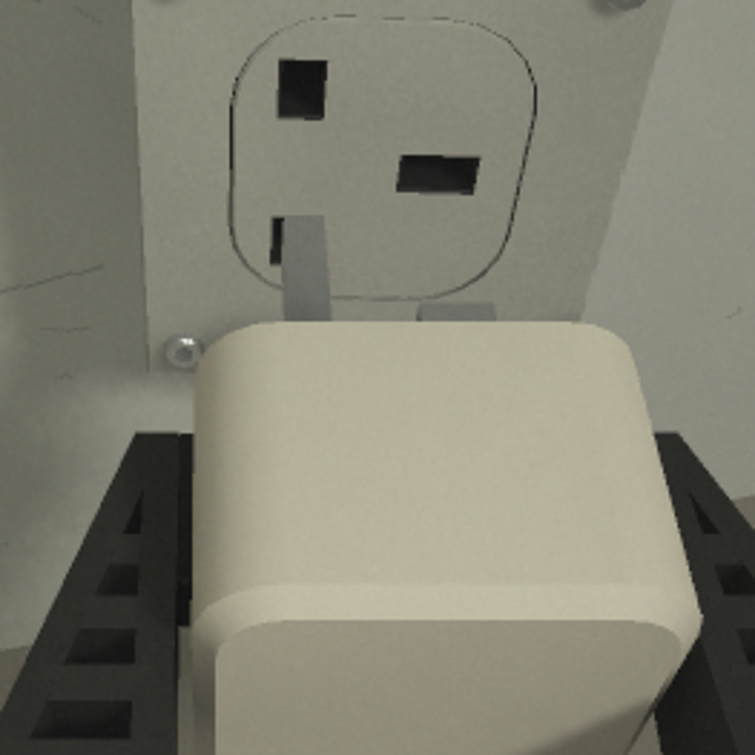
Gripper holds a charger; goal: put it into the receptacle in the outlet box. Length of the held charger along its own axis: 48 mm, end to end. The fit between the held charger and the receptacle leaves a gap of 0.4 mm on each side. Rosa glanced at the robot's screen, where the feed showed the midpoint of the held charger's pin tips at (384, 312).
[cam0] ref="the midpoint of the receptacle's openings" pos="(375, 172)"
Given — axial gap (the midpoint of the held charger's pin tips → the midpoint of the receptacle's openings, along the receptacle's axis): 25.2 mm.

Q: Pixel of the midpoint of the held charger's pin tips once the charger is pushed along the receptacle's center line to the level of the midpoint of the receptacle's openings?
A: (376, 173)
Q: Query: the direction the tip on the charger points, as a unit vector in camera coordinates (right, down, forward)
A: [0.00, -0.80, 0.61]
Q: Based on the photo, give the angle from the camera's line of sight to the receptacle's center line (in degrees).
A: 36
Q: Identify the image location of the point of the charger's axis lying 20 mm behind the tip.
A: (400, 458)
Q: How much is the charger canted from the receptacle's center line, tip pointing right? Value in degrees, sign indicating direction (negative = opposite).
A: -2
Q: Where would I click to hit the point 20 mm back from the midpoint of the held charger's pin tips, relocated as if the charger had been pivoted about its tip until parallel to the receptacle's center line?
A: (390, 448)
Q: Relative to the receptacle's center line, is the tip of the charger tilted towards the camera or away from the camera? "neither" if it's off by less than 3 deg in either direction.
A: towards
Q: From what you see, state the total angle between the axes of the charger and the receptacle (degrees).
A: 5
